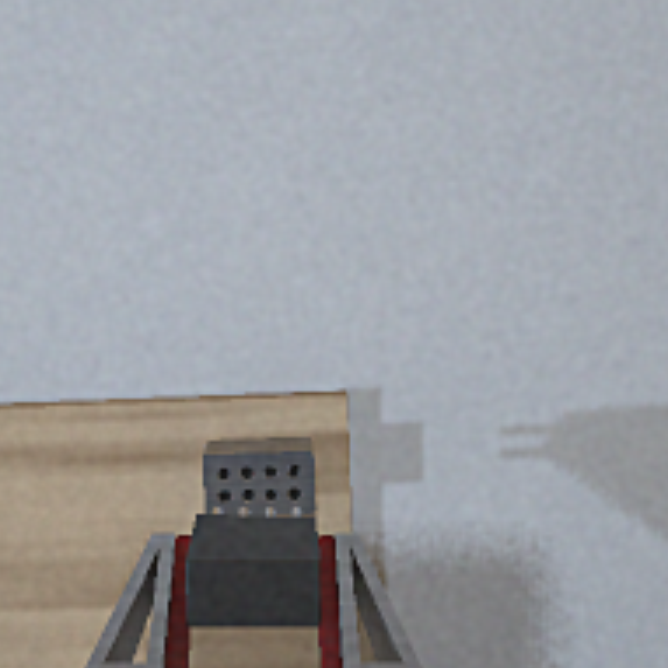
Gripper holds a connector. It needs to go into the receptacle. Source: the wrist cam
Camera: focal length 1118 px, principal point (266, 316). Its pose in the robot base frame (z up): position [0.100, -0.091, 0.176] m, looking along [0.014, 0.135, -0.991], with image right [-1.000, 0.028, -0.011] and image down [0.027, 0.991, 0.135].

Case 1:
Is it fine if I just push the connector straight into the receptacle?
No. Roll the connector 2° counterclockwise, as seen from its rear end. Then slide it straight in.

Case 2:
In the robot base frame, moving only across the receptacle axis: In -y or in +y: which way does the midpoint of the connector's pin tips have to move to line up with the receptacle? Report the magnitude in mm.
-y, 0.1 mm

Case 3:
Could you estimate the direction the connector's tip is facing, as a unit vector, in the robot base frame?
[0.00, 0.00, -1.00]

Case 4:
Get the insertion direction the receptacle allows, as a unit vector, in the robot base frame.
[0.00, 0.00, -1.00]

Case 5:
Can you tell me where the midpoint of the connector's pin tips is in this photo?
(257, 524)

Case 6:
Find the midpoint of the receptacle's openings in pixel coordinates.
(259, 484)

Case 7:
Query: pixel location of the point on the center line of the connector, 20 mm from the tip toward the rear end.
(253, 580)

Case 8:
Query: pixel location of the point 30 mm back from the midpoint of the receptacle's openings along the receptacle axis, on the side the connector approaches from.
(255, 553)

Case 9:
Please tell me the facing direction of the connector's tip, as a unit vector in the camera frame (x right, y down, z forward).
[0.01, -0.13, 0.99]

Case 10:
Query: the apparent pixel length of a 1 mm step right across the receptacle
6.7

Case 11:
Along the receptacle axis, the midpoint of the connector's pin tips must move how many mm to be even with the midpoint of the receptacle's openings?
18.6 mm

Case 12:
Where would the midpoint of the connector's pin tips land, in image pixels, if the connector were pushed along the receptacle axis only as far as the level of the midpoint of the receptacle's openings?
(259, 485)

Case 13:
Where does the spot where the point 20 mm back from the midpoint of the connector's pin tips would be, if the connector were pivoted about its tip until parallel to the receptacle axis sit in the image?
(253, 580)
